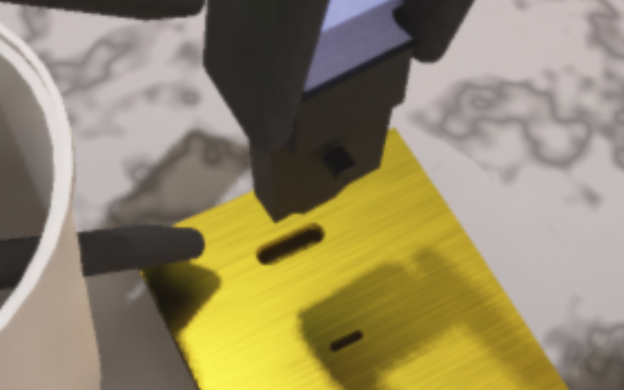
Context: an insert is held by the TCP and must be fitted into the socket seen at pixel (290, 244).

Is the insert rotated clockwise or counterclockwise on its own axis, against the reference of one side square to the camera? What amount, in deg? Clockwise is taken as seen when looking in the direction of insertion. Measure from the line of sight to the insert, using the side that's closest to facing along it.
36 degrees counterclockwise
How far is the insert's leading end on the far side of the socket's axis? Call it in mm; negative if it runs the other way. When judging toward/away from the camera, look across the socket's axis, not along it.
-6.3
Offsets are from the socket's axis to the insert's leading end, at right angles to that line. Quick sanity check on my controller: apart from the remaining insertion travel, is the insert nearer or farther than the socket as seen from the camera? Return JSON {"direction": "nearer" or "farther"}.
{"direction": "nearer"}
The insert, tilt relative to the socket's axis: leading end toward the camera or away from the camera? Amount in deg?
1 degree toward
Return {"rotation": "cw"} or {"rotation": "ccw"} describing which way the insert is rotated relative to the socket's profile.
{"rotation": "ccw"}
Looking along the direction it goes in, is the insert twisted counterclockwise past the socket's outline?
Yes.
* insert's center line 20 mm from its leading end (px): [321, 124]
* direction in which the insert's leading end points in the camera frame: [0.03, 0.56, 0.83]
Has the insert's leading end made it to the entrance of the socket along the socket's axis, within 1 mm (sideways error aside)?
no
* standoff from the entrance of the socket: 26.9 mm
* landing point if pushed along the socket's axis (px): [312, 277]
